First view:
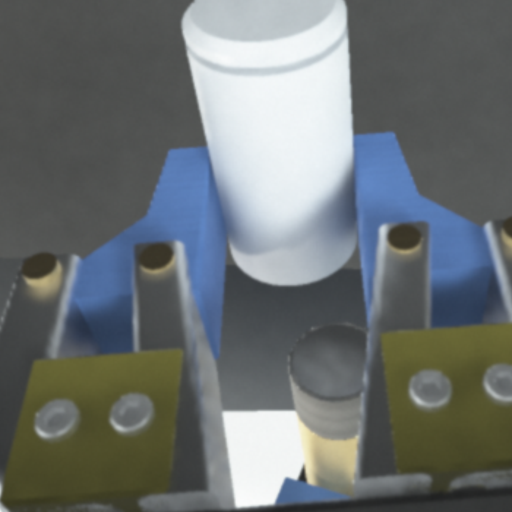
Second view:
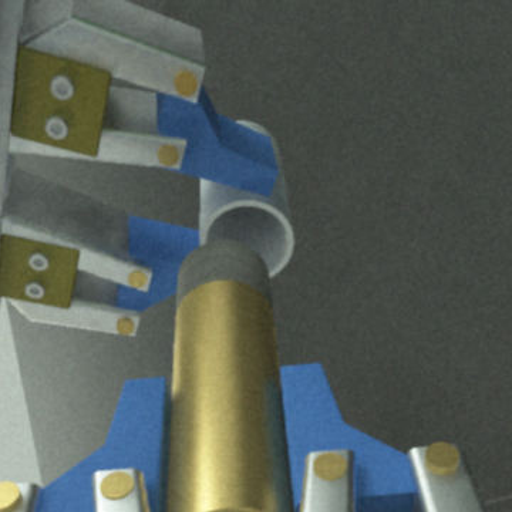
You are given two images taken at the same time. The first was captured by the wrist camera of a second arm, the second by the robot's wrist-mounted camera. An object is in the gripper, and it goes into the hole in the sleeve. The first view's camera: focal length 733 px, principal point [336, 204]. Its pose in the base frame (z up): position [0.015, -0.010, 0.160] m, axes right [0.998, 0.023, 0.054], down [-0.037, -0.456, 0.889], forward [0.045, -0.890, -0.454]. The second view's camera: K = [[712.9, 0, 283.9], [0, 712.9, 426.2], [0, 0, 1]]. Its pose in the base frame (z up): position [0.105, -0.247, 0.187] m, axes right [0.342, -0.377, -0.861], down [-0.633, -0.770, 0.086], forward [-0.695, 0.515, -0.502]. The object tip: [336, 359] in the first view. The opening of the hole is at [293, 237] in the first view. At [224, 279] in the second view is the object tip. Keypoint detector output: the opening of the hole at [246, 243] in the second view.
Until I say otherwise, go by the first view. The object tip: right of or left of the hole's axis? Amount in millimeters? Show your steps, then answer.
Tip at [336, 359], hole at [293, 237]
Gap along the axis ≈ 25.8 mm
Pushed straight in, it lands at [327, 267]
Its miss has a component of 30.4 px right
Scale that way ≈ 5.92 px/mm
Offset = 30.4 / 5.92 = 5.1 mm
Answer: Right, 5.1 mm
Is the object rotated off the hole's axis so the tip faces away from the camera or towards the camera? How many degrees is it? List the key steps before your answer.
Tip at [336, 359]
50 mm back along its center line: [347, 484]
If it were straight, that would be at [347, 484]
The difference has a component of 0.0 px away from the camera
At about 4.07 px/mm, that's 0.0 / 4.07 = 0.0 mm
Its back end leans asin(0.0 / 50) = 0° that way
Answer: 0°
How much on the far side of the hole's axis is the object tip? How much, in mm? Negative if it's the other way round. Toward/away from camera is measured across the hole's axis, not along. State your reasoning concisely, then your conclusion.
The first view: tip at [336, 359], hole at [293, 237]
The second view: tip at [224, 279], hole at [246, 243]
Let g be the gap along the axis, d the offset away from the first view's camera, and s the offset to the right in the first view
s ≈ 5.1 mm
In the first view it looks 23.9 mm out along the axis: 0.71 g - 0.71 d + 0.02 s = 23.9
In the second view it looks -5.1 mm across the axis (right is positive): 0.91 d + 0.41 s = -5.1
Solving: g = 25.6 mm, d = -7.9 mm
Answer: -7.9
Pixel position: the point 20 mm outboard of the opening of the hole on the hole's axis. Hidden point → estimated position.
[303, 310]
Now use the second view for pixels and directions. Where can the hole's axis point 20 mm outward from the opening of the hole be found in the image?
[250, 293]
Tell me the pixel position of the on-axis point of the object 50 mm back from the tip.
[229, 468]
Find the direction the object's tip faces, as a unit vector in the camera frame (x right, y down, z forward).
[-0.08, -0.71, 0.70]
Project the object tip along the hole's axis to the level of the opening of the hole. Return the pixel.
[222, 214]
